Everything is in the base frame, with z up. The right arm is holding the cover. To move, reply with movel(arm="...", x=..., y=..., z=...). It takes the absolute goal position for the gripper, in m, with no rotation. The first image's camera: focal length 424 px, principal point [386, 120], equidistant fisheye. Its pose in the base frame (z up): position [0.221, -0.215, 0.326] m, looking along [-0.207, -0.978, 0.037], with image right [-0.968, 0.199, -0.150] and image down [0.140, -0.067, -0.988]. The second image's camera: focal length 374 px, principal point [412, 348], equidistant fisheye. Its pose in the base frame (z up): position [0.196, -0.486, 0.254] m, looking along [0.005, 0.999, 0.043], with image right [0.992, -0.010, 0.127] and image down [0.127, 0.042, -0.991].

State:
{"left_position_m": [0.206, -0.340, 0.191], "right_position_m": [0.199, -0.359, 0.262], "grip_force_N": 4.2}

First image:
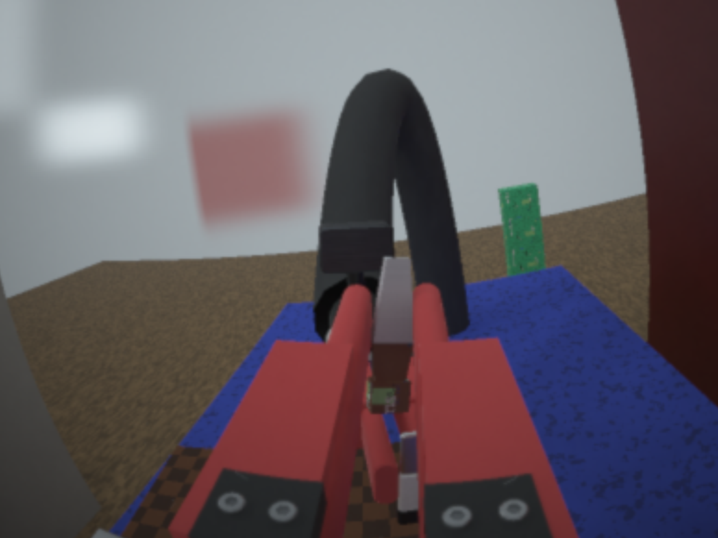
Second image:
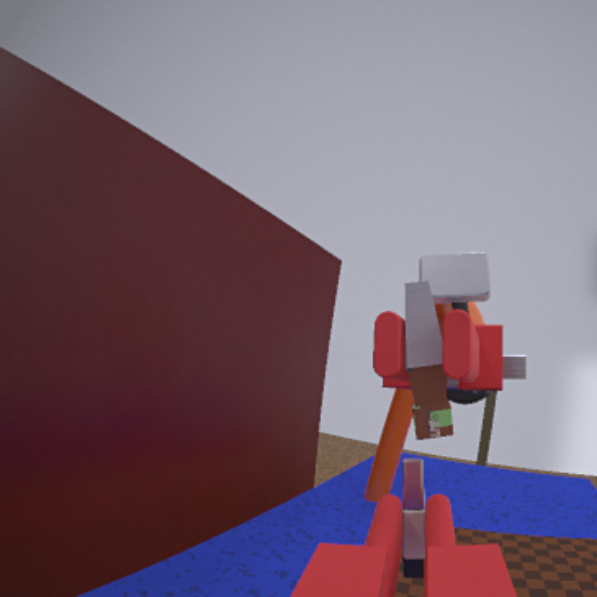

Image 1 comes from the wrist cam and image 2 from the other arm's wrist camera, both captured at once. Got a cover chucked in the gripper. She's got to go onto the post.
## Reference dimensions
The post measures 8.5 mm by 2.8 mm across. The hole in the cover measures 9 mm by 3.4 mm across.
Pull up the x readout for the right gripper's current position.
0.199 m
